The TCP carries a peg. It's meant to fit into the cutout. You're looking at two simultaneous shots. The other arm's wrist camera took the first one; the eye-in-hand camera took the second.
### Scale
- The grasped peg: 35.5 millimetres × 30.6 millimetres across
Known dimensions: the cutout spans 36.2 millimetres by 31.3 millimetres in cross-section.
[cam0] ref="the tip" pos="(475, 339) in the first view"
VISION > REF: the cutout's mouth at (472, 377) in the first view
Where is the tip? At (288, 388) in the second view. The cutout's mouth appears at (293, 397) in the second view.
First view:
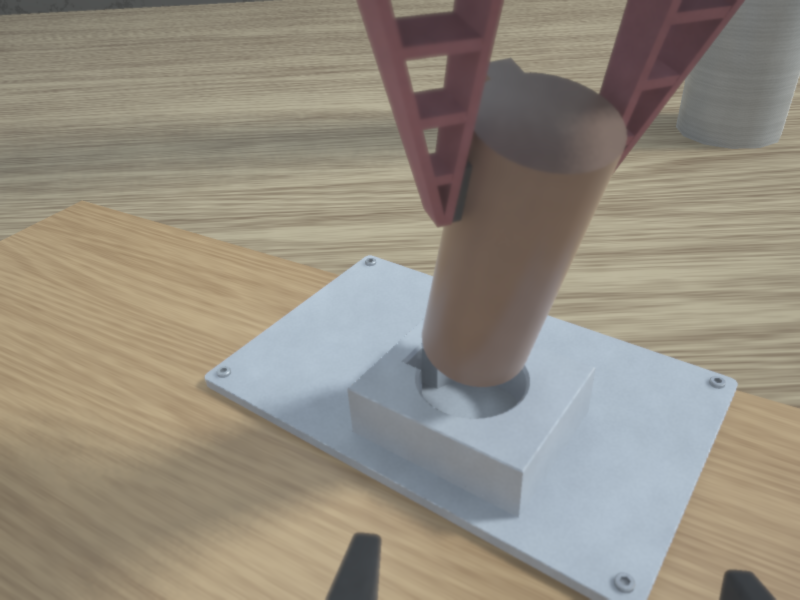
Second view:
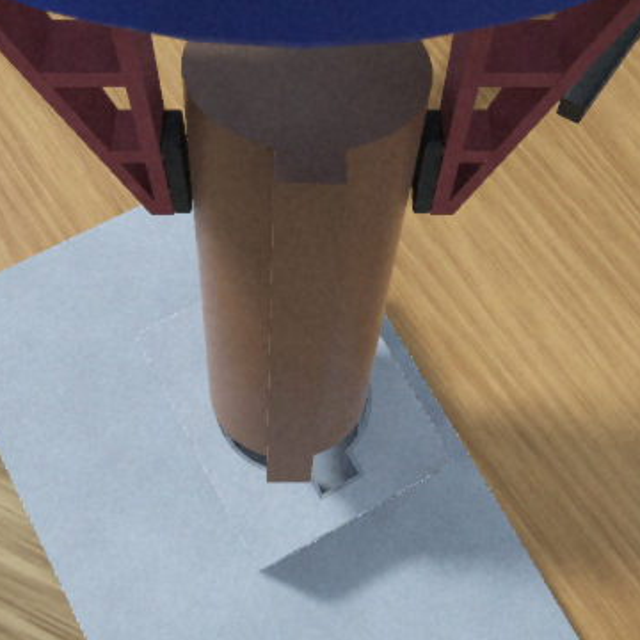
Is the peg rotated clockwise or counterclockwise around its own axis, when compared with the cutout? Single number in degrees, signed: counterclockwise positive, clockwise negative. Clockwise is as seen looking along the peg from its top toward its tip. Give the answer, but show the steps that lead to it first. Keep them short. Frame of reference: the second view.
Across its tip, its midline runs from (210, 387) to (365, 389)
Matched to the cutout, that would run from (218, 420) to (353, 357)
So it's rolled about 29° clockwise
Answer: -29
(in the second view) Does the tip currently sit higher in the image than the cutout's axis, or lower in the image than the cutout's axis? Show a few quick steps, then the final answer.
Tip at (288, 388), cutout at (293, 397)
Gap along the axis ≈ 12.9 mm
Pushed straight in, it lands at (286, 401)
Its miss has a component of 4.3 px toward the bottom of the picture
Scale that way ≈ 4.67 px/mm
Offset = 4.3 / 4.67 = 0.9 mm
Answer: lower
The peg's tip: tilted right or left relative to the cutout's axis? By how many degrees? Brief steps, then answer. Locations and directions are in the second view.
Tip at (288, 388)
50 mm back along its center line: (298, 209)
If it were straight, that would be at (297, 310)
The difference has a component of 1.6 px right
At about 7.04 px/mm, that's 1.6 / 7.04 = 0.2 mm
Its top leans asin(0.2 / 50) = 0° that way
Answer: 0 deg
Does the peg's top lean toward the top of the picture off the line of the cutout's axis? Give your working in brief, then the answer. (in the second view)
Tip at (288, 388)
50 mm back along its center line: (298, 209)
If it were straight, that would be at (297, 310)
The difference has a component of 108.1 px toward the top of the picture
At about 6.61 px/mm, that's 108.1 / 6.61 = 16.4 mm
Its top leans asin(16.4 / 50) = 19° that way, so its tip points toward the bottom of the picture
Answer: yes
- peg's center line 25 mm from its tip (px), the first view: (493, 284)
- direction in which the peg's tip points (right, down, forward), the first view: [-0.09, 0.60, 0.79]
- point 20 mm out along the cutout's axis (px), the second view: (296, 375)
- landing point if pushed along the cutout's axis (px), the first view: (474, 373)
